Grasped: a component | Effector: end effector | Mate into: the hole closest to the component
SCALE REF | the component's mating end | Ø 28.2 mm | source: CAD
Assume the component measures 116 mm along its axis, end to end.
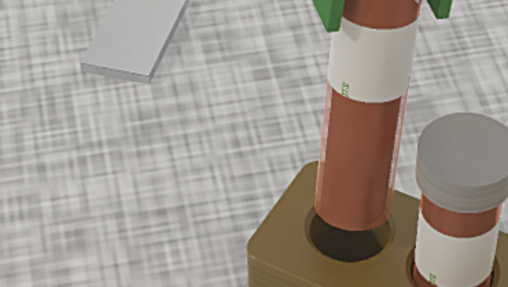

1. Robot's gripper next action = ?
Tilt the component's tail end 4° left and 10° closer to the camera, pivoting on its tip. Move the component 1 mm farther from the camera. Then slide it straight in.
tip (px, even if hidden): [352, 208]
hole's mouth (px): [350, 226]
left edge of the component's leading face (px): [317, 205]
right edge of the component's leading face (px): [386, 211]
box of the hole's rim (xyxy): [309, 196, 390, 258]
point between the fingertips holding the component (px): [378, 8]
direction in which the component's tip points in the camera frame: [-0.07, 0.78, 0.62]
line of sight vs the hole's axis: 40°
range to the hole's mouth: 53.3 cm
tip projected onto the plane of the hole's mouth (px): [351, 229]
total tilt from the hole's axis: 11°
